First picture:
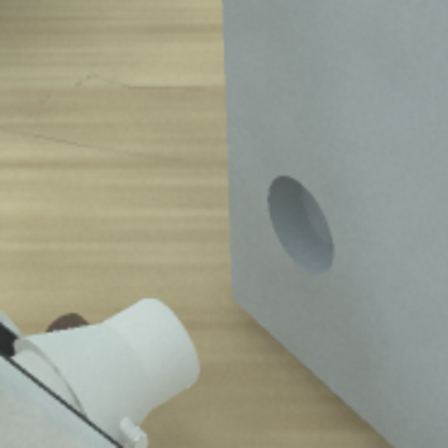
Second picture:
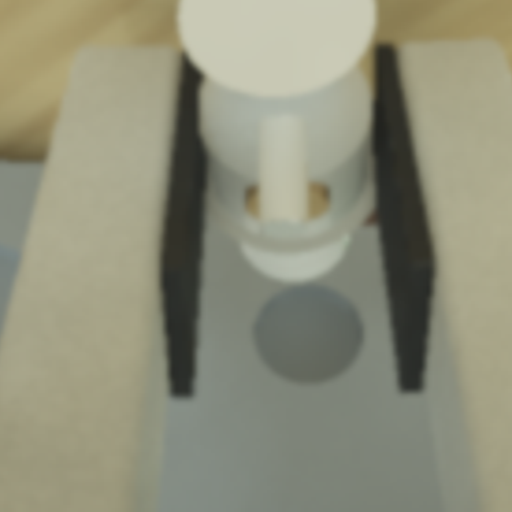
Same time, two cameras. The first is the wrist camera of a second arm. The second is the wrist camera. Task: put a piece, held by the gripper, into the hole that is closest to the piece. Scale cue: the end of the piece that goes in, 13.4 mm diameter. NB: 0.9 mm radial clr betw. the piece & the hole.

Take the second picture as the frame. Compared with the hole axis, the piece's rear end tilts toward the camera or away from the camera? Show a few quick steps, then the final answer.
Tip at (294, 233)
50 mm back along its center line: (277, 17)
If it were straight, that would be at (302, 43)
The difference has a component of 25.0 px away from the camera
At about 9.54 px/mm, that's 25.0 / 9.54 = 2.6 mm
Its rear end leans asin(2.6 / 50) = 3° that way, so its tip points toward the camera
=> Away
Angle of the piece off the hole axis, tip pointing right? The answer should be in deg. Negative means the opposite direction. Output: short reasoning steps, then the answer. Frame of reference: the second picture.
Tip at (294, 233)
50 mm back along its center line: (277, 17)
If it were straight, that would be at (302, 43)
The difference has a component of 26.8 px left
At about 11.21 px/mm, that's 26.8 / 11.21 = 2.4 mm
Its rear end leans asin(2.4 / 50) = 3° that way, so its tip points right
=> 3
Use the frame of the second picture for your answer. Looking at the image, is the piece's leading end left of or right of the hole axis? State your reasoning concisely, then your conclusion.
Tip at (294, 233), hole at (308, 333)
Gap along the axis ≈ 23.6 mm
Pushed straight in, it lands at (292, 288)
Its miss has a component of 19.6 px left
Scale that way ≈ 7.2 px/mm
Offset = 19.6 / 7.2 = 2.7 mm
=> Left
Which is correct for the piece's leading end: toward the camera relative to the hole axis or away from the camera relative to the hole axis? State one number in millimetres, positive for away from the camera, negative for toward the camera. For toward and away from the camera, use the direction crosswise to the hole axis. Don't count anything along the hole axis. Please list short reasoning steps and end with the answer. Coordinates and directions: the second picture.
The second picture: tip at (294, 233), hole at (308, 333)
The first picture: tip at (171, 339), hole at (299, 225)
Let g be the gap along the axis, d the offset away from the second picture's camera, and s the offset to the right in the second picture
s ≈ -2.7 mm
In the second picture it looks 12.6 mm out along the axis: 0.26 g + 0.96 d + 0.03 s = 12.6
In the first picture it looks 22.4 mm out along the axis: 0.88 g + 0.37 d + 0.31 s = 22.4
Solving: g = 23.5 mm, d = 6.8 mm
=> 6.8
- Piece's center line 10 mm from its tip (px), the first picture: (110, 375)
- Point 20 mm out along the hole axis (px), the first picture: (181, 282)
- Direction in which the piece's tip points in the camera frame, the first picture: [0.79, -0.45, 0.42]
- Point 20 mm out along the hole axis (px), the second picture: (312, 293)
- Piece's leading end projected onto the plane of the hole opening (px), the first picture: (308, 271)
